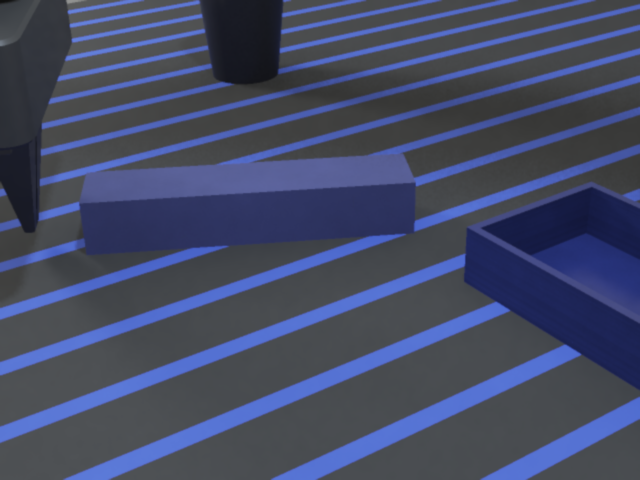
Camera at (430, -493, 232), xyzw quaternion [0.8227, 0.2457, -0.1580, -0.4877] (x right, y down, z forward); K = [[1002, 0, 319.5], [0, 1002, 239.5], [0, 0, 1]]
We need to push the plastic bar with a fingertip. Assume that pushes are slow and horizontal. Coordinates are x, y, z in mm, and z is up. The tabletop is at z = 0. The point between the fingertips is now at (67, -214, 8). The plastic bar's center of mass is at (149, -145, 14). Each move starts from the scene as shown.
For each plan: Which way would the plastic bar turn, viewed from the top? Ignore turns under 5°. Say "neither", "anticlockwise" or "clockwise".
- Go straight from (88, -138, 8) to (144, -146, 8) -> anticlockwise
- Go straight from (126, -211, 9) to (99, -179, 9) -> clockwise
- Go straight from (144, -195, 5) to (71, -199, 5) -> clockwise
